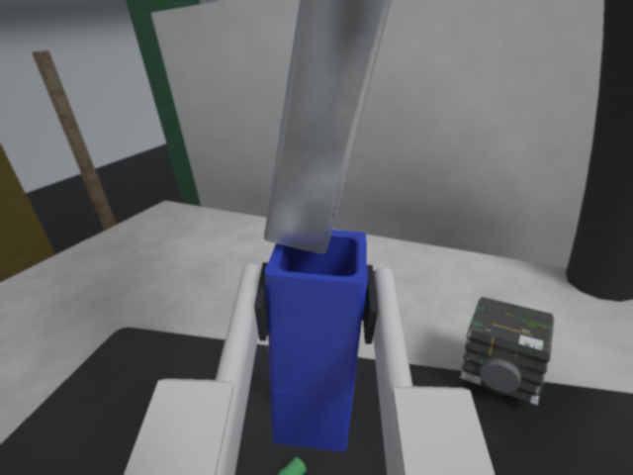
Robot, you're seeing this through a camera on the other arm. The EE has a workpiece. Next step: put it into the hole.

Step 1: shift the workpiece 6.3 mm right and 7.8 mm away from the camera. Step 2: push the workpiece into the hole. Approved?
No. That move goes the wrong way. Tilt the workpiece's tail end 10 deg left, pivoting on its tip. Shift the workpiece 6.3 mm right and 7.8 mm towards the camera. Then slide it straight in.
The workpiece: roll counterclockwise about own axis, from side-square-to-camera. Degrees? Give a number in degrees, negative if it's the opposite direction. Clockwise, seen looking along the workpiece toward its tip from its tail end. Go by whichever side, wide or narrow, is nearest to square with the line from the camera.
-2
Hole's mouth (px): (320, 251)
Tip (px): (298, 231)
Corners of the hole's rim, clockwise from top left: (289, 230), (357, 236), (356, 276), (276, 269)
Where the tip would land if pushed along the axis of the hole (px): (298, 236)
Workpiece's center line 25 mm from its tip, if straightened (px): (299, 149)
